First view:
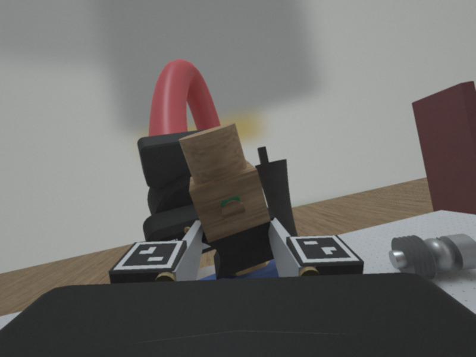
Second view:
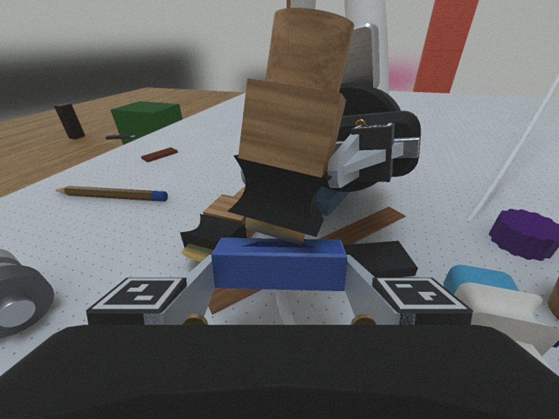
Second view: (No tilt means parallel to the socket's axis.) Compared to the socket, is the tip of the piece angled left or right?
Left.
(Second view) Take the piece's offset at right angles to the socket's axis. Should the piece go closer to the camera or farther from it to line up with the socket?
Closer
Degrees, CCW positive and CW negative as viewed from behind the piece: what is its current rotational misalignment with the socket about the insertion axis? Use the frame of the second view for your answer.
-14°
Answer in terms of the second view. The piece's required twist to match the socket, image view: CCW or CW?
CCW
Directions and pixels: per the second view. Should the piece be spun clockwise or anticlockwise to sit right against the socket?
anticlockwise
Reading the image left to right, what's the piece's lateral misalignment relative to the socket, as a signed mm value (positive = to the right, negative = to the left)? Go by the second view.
-2.1 mm
